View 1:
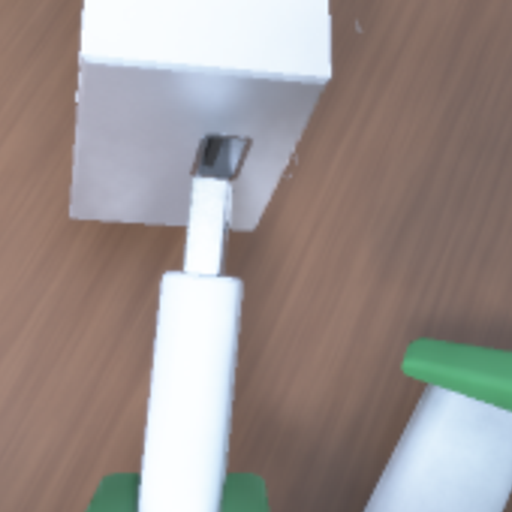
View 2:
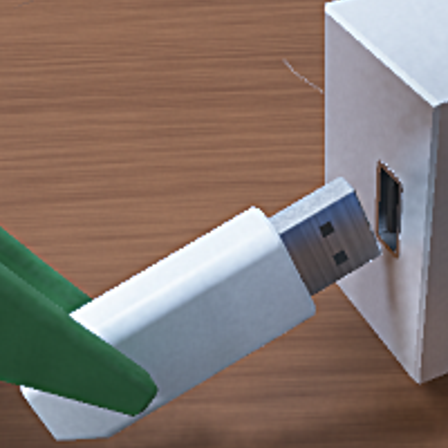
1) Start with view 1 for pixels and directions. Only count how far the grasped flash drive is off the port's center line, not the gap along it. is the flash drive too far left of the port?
yes
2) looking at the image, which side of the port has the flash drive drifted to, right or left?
left
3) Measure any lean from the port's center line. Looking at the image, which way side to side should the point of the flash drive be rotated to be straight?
Left
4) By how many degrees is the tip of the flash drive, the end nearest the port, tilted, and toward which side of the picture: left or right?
4.0° to the right
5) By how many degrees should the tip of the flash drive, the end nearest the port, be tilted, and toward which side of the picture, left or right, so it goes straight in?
4.0° to the left
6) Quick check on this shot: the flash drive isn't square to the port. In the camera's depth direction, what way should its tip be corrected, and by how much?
Away from the camera, 17.4°
